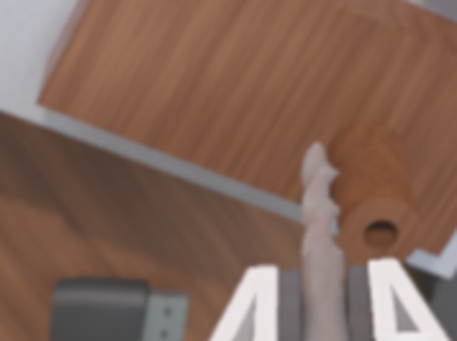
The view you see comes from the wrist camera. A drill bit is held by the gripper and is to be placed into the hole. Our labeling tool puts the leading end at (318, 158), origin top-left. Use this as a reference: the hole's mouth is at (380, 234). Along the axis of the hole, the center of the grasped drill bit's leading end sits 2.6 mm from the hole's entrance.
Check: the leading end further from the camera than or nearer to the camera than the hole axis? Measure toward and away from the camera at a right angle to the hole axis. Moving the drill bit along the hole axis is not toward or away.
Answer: nearer
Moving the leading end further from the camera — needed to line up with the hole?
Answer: yes
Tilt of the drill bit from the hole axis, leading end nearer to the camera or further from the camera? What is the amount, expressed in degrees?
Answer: further, 14 degrees
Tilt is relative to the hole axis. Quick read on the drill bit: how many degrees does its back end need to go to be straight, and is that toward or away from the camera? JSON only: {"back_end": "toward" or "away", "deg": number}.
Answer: {"back_end": "away", "deg": 14}
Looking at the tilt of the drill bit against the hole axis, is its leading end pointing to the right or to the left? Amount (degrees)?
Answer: right, 1 degree
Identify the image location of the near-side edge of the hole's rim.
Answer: (378, 220)
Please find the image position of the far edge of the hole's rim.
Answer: (383, 249)
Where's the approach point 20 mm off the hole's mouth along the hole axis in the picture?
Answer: (400, 339)
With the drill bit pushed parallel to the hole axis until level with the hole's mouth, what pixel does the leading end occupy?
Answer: (317, 147)
